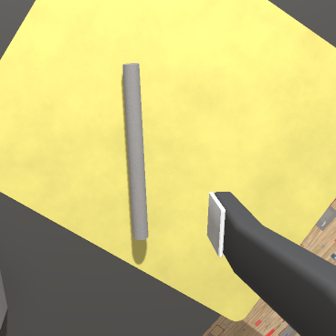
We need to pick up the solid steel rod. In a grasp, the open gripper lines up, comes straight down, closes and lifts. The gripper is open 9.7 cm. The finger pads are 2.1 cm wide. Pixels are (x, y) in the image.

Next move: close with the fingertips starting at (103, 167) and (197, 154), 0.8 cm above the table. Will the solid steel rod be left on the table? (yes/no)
no
